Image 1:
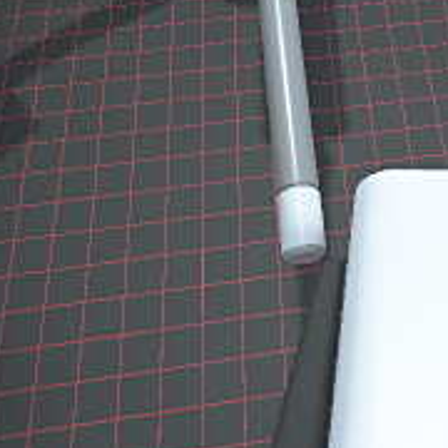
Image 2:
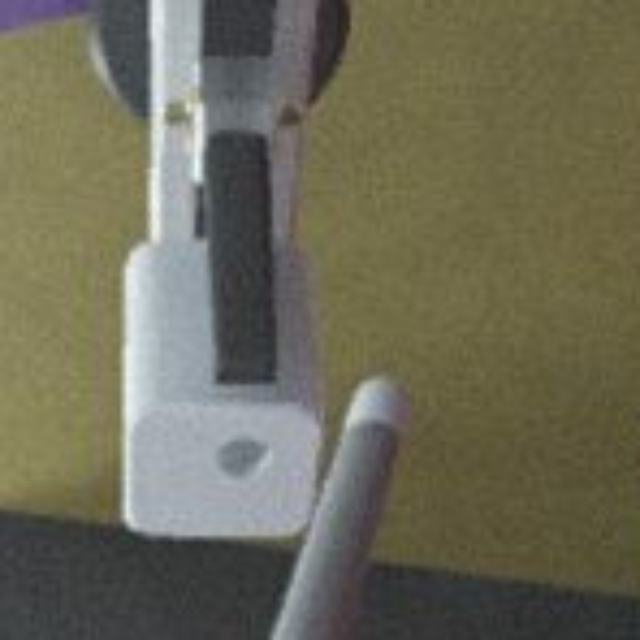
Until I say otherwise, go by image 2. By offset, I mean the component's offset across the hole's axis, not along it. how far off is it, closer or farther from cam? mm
closer, 19.7 mm

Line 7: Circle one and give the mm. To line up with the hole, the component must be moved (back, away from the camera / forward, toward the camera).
Back, away from the camera, 19.7 mm

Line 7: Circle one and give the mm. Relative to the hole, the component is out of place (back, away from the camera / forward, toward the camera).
Forward, toward the camera, 19.7 mm

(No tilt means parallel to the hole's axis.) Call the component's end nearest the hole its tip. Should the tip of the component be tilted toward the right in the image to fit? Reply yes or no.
no

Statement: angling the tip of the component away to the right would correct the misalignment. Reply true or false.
false

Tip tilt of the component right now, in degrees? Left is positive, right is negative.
-14°

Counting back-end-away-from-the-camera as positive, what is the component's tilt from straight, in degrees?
-14 degrees

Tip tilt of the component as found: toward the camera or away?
As found, the tip is tilted 14° away from the camera.

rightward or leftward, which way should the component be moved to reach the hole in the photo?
leftward
